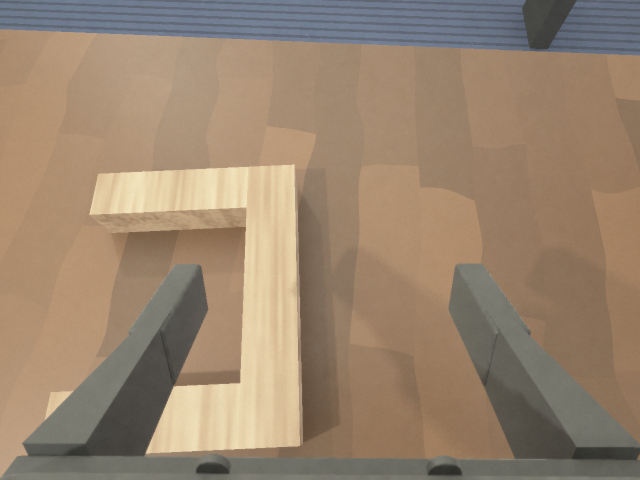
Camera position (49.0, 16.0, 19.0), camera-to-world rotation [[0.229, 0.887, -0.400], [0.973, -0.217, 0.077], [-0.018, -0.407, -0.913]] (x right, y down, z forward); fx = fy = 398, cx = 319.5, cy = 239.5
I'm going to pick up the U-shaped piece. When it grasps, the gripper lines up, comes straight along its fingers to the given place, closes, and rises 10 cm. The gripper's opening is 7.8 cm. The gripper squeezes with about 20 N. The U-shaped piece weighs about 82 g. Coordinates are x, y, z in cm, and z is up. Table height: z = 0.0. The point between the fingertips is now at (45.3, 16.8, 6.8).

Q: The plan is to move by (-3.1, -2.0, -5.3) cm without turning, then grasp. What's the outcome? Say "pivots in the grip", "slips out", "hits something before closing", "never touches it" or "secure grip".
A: secure grip

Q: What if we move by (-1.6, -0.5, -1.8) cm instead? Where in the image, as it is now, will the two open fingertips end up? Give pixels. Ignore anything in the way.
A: (201, 265) and (409, 265)

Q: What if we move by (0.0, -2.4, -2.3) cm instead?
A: (159, 321) and (371, 321)

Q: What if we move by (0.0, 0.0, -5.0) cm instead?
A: (237, 322) and (418, 322)

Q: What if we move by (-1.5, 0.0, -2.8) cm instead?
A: (220, 274) and (417, 273)

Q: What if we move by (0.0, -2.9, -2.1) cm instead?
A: (142, 323) and (358, 323)

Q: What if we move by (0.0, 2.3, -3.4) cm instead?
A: (285, 300) and (480, 300)

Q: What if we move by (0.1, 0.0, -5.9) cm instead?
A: (243, 328) and (415, 328)
